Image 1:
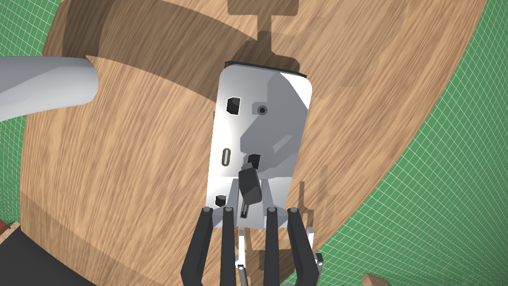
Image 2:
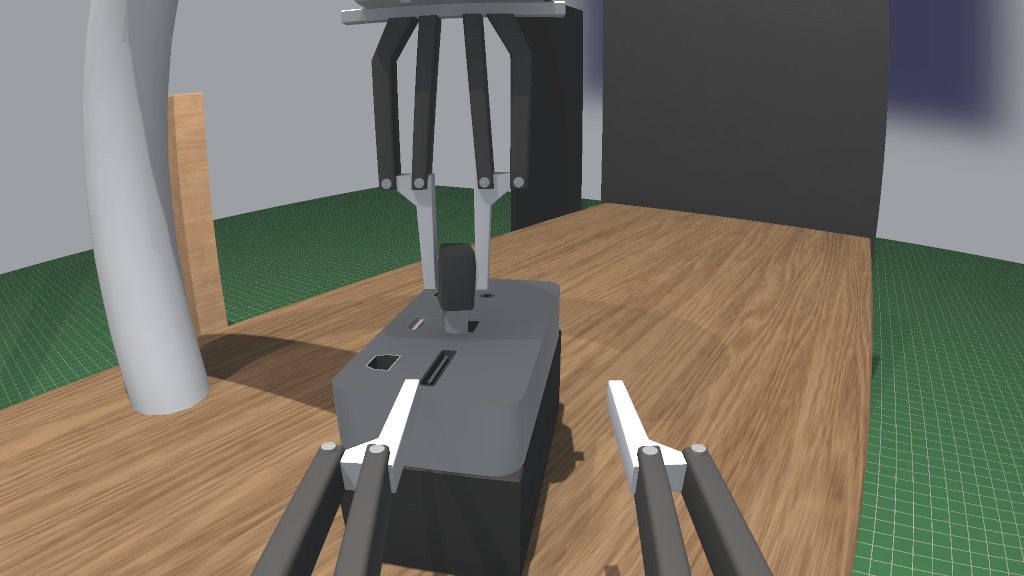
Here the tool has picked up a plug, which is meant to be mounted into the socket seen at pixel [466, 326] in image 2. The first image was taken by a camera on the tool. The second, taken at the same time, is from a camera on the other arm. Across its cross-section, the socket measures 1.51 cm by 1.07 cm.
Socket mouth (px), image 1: (253, 161)
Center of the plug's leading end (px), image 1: (248, 170)
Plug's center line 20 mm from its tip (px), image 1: (249, 181)
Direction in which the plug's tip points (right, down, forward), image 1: [-0.07, -0.40, 0.91]
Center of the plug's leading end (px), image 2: (454, 327)
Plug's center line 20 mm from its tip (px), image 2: (455, 289)
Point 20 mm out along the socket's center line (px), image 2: (465, 288)
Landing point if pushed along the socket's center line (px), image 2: (454, 331)
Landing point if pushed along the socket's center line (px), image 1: (248, 168)
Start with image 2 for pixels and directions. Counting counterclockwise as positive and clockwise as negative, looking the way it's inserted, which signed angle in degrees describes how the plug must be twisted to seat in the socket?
-25°
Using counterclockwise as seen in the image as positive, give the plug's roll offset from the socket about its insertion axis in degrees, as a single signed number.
25
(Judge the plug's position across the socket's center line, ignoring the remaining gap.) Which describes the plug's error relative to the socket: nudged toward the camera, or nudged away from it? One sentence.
It's nudged toward the camera.
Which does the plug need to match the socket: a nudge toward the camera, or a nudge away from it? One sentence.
It needs a nudge away from the camera.
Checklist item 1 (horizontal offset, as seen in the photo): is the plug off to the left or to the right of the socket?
Left
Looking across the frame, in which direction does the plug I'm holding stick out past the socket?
To the left.
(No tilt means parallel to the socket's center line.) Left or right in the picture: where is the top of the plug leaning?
Right
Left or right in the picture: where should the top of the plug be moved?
Left
